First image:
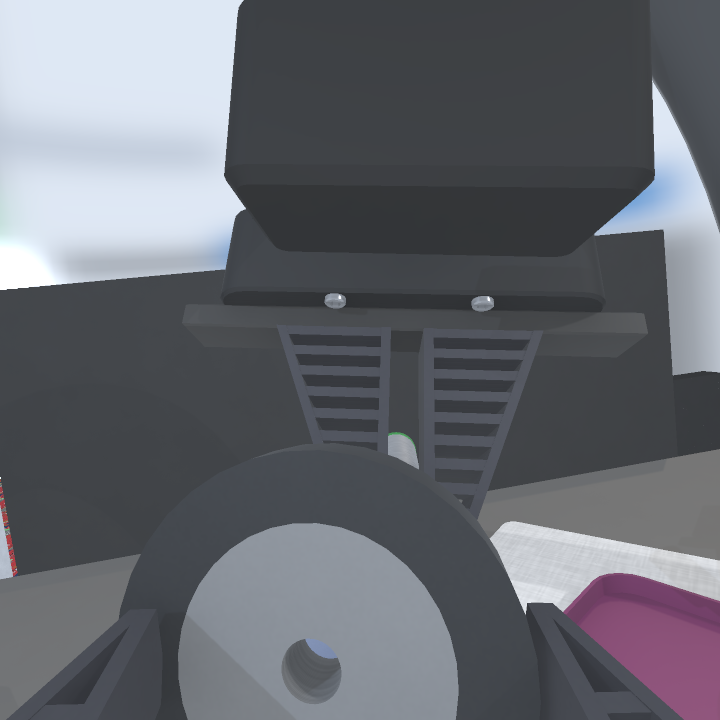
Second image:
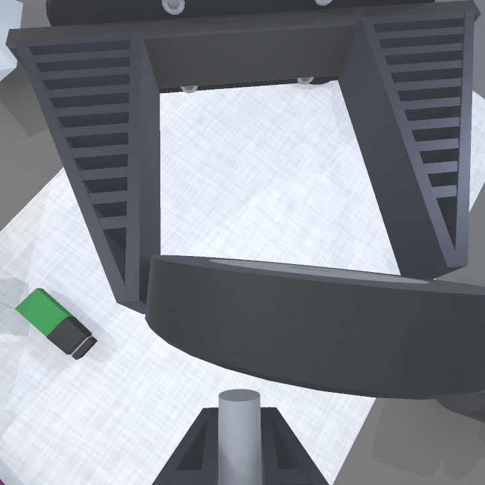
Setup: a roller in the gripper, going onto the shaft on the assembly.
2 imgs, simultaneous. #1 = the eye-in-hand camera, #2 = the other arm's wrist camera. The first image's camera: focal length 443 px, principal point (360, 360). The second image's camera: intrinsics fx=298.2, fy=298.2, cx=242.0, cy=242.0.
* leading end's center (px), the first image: (328, 630)
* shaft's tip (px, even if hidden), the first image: (405, 602)
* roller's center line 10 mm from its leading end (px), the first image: (311, 670)
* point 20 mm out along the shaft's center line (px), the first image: (411, 697)
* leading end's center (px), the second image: (305, 324)
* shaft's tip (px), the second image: (239, 394)
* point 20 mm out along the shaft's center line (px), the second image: (238, 285)
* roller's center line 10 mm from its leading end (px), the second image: (310, 269)
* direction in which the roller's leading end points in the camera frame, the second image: [-0.09, 1.00, -0.03]
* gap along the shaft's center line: 0.0126 m
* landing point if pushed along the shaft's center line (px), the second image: (309, 399)
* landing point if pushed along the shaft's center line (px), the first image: (338, 581)
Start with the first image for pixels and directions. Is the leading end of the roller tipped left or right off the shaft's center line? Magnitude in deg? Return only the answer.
right, 6°
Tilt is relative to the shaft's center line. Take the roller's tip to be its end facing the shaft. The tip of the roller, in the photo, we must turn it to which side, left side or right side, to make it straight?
left
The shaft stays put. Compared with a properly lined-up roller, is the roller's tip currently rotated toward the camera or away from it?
The tip is rotated 10° away from the camera.
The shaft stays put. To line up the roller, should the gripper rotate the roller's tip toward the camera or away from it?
Rotate the tip 10° toward the camera.
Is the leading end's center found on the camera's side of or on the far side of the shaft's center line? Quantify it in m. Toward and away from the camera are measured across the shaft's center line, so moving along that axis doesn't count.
camera's side, 0.0028 m
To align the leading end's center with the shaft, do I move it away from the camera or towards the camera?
away
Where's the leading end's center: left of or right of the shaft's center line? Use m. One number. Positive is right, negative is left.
-0.0123
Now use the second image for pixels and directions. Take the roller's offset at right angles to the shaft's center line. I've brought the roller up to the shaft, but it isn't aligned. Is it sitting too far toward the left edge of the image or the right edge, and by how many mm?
The right edge, 12.4 mm
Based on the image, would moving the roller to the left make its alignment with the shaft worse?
No
